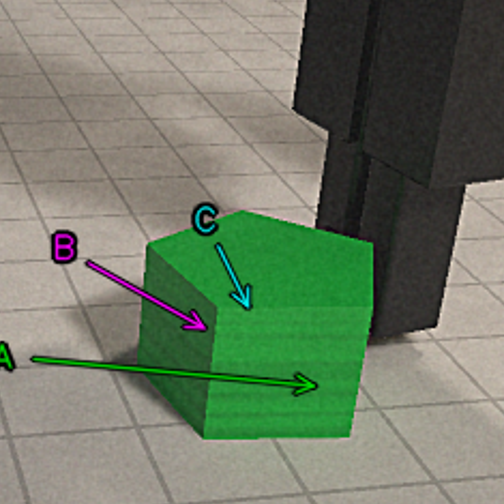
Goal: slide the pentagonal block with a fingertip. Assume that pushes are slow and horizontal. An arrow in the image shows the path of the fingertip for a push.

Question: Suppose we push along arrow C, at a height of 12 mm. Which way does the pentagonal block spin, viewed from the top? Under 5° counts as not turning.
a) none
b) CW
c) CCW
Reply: a
